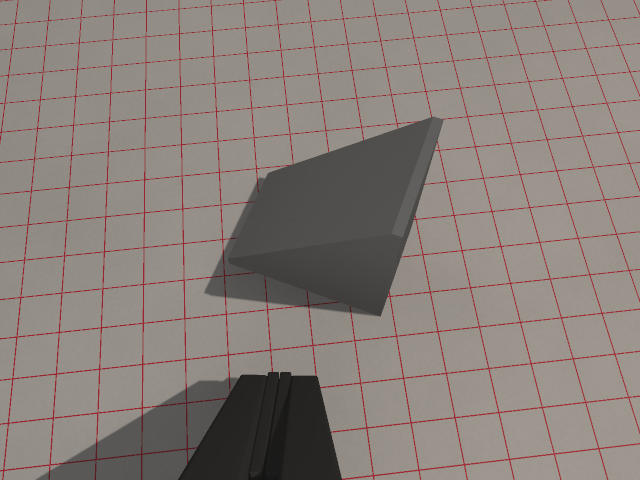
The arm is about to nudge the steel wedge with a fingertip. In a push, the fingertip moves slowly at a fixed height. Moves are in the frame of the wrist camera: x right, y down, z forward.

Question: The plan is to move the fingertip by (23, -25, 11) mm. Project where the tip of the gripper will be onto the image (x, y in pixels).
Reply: (381, 281)

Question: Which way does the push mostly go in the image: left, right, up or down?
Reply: up

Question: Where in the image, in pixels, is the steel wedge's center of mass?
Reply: (345, 223)

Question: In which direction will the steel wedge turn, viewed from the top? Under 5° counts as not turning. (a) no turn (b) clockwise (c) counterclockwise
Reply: c
